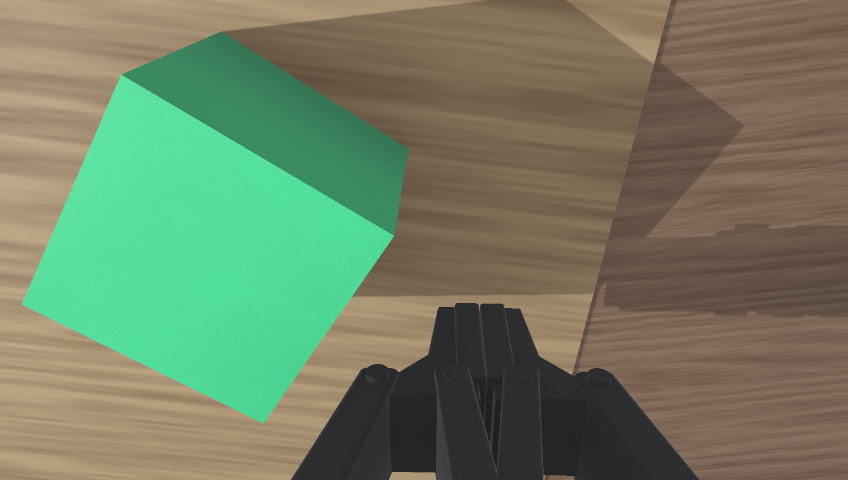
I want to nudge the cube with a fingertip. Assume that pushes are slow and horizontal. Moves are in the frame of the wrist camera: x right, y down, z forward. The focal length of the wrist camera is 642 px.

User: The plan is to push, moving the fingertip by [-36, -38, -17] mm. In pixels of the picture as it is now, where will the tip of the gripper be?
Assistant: [320, 179]

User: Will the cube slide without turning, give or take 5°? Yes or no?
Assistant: No

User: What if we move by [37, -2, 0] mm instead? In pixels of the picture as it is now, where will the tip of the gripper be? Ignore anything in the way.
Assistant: [630, 335]

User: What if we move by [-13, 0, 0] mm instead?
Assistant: [425, 341]

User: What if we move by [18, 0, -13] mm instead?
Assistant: [563, 350]

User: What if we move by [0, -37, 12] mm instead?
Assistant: [473, 193]

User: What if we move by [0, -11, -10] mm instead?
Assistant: [481, 301]
